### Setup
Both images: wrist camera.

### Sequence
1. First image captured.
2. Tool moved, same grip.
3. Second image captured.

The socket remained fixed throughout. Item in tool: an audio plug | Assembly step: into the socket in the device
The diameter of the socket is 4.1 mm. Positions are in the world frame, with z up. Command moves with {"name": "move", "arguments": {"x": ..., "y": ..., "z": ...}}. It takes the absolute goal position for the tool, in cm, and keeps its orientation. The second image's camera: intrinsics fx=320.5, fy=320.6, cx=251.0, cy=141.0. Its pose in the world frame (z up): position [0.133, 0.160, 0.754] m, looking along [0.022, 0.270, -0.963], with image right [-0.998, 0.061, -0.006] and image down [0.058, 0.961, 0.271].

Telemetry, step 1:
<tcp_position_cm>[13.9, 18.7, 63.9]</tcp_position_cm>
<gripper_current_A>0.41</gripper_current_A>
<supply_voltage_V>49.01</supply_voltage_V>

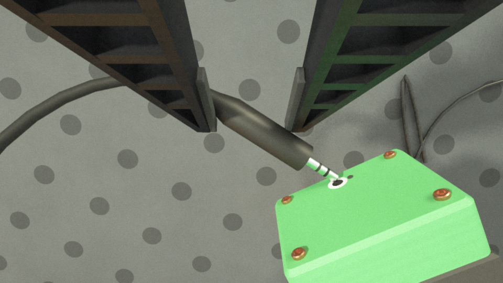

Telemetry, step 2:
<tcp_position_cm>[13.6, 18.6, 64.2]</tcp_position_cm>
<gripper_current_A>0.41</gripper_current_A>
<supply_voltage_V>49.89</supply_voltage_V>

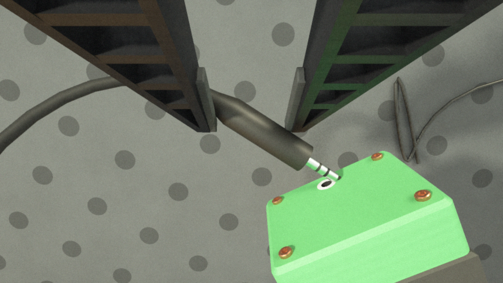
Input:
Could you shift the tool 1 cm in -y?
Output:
{"name": "move", "arguments": {"x": 13.6, "y": 17.6, "z": 64.2}}
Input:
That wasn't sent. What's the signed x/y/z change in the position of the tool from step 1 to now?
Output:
[-0.3, -0.1, 0.3]
